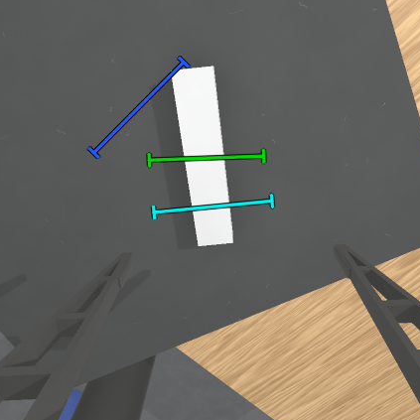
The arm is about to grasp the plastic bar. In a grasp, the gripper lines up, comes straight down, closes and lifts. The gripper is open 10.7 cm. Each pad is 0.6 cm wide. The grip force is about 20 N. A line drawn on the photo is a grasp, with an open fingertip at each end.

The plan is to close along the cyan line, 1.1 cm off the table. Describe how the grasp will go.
It's held firmly, and lifts cleanly.
